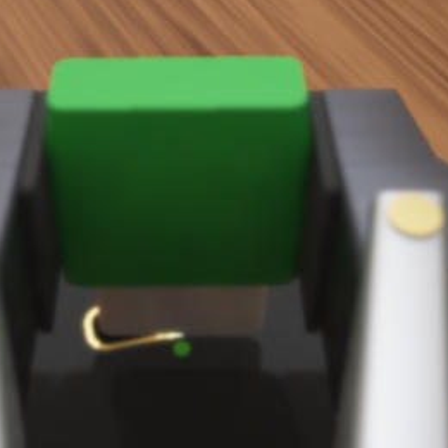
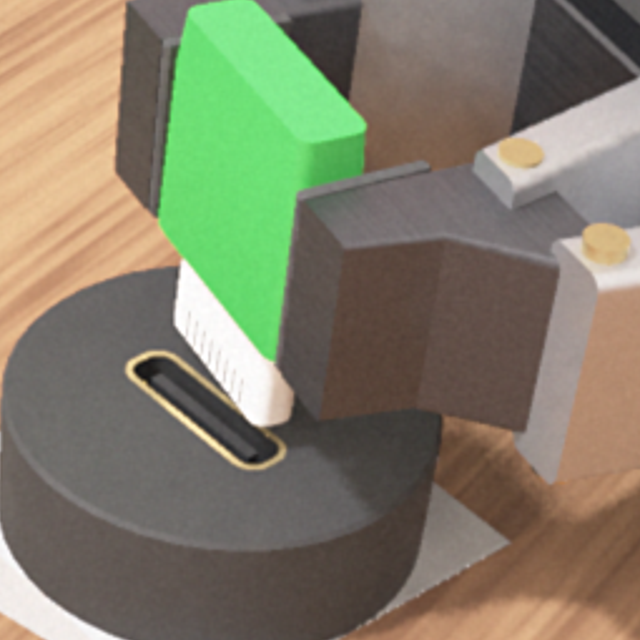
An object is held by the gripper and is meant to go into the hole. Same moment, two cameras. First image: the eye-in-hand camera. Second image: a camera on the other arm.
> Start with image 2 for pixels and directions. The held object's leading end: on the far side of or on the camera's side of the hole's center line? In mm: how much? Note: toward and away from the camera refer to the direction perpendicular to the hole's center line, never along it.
3 mm to the far side

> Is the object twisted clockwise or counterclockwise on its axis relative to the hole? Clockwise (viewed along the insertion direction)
Clockwise

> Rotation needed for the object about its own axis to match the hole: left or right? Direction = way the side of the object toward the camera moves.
Right

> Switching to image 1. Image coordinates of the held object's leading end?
(181, 319)

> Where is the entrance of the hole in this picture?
(171, 314)

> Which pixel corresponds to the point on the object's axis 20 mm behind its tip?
(179, 207)

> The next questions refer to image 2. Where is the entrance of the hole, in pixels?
(204, 409)

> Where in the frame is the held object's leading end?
(231, 368)

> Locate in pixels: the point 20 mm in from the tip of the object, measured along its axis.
(253, 217)

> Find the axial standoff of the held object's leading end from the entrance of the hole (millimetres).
4

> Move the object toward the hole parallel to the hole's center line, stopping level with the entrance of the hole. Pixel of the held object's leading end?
(228, 394)

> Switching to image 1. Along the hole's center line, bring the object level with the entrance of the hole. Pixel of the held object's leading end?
(181, 337)
